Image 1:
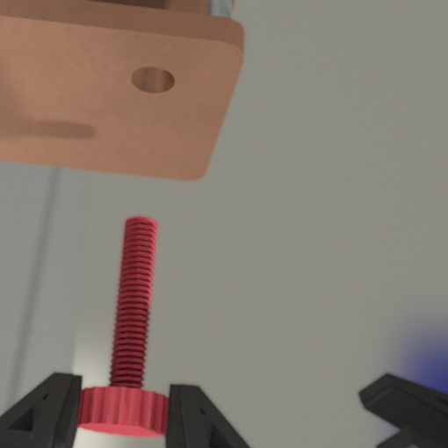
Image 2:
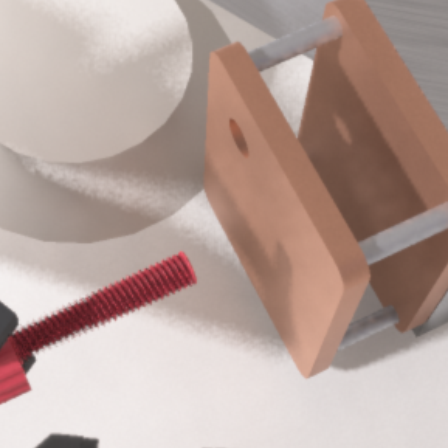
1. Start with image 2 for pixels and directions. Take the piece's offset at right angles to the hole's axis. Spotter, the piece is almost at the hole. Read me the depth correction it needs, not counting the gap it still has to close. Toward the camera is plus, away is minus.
-9 mm
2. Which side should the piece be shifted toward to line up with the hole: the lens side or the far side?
the far side
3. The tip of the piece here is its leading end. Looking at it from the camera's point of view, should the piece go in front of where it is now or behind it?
behind
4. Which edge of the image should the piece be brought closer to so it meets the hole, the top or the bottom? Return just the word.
top
